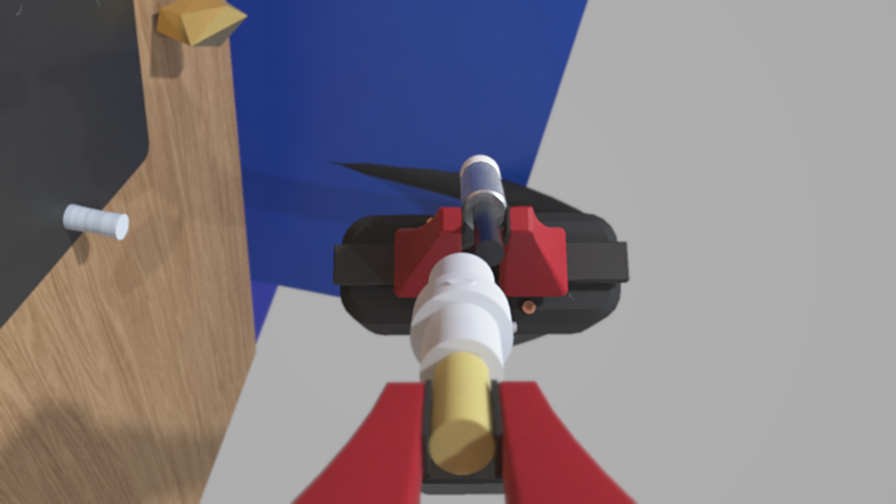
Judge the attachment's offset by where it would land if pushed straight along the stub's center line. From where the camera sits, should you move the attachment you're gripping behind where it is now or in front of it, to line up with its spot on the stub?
In front
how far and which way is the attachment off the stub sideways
7 mm left
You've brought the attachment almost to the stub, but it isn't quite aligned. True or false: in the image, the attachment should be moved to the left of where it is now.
False
